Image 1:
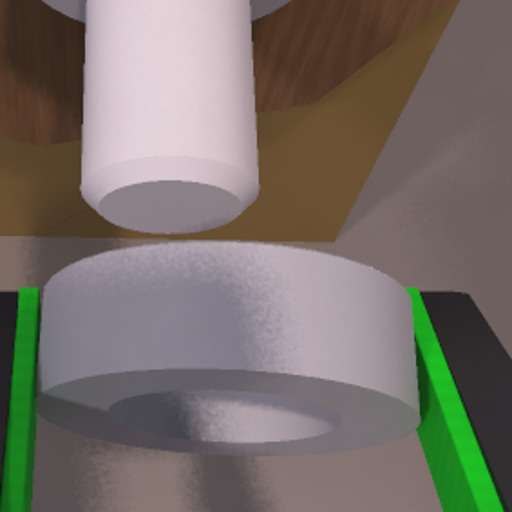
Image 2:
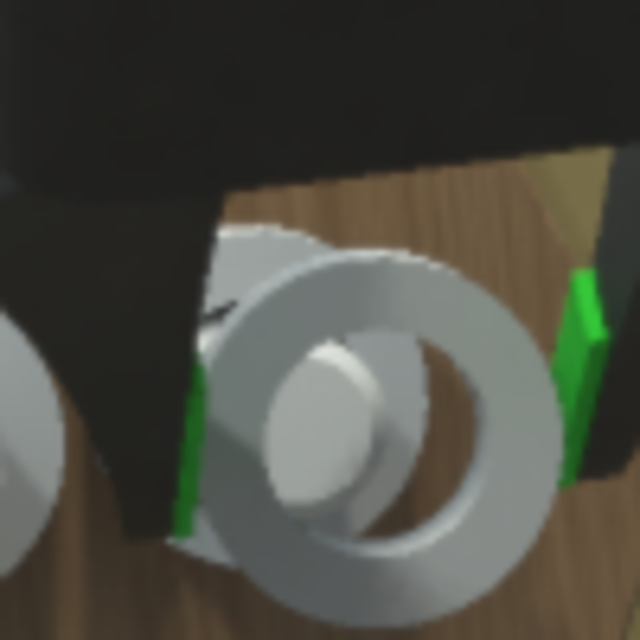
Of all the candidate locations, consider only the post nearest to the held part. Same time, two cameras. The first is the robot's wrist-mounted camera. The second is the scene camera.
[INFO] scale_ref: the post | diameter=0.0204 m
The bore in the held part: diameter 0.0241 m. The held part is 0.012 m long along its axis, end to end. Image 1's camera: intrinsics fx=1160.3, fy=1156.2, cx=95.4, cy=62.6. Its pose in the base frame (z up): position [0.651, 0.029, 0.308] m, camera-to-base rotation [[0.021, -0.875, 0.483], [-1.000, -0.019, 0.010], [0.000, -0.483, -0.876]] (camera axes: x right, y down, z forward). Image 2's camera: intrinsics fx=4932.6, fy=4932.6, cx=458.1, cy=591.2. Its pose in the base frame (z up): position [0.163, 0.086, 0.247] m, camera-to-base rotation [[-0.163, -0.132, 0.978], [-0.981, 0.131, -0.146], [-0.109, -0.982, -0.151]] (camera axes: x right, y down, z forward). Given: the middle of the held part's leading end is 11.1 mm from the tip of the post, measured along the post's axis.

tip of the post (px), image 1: (169, 208)
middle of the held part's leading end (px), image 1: (224, 303)
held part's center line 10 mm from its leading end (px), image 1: (223, 396)
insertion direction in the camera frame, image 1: [0.02, -0.88, 0.48]
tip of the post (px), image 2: (299, 429)
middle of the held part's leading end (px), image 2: (365, 432)
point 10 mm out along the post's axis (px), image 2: (311, 439)
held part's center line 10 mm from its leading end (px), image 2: (375, 441)
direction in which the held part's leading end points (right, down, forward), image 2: [-0.12, -0.13, 0.98]
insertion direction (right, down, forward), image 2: [-0.16, -0.13, 0.98]
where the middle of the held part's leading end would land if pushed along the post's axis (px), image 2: (351, 421)
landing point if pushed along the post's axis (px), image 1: (221, 209)
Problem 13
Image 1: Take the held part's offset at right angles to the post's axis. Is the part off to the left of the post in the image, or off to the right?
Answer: It's off to the right.
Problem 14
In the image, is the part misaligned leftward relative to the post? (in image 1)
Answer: No
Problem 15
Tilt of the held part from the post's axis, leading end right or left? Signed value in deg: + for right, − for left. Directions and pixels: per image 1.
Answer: 2
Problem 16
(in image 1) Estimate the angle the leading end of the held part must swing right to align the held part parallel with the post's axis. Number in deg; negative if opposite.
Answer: -2
